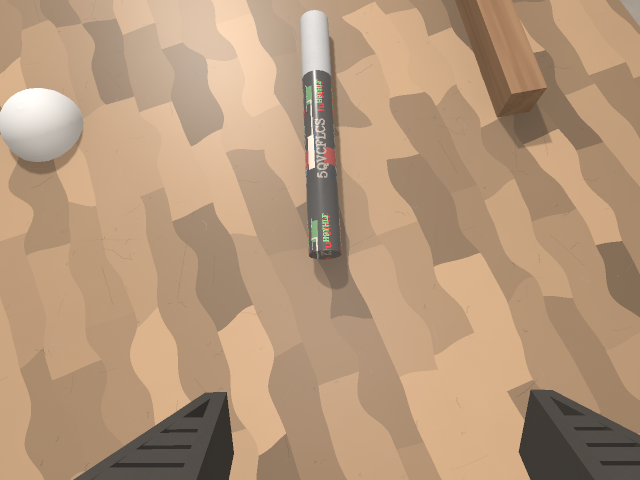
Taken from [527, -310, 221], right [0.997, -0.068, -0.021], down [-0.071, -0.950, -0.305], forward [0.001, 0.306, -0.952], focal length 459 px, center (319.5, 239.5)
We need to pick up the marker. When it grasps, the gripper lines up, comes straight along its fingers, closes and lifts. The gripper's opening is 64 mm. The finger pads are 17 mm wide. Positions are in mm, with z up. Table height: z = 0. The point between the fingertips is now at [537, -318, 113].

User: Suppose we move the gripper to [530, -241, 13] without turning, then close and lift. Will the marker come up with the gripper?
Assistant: Yes

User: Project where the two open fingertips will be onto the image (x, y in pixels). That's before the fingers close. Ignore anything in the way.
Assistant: [257, 236] and [391, 234]

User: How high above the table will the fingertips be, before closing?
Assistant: 13 mm

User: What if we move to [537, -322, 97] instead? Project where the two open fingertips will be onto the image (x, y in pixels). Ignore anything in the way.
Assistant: [244, 435] and [500, 434]
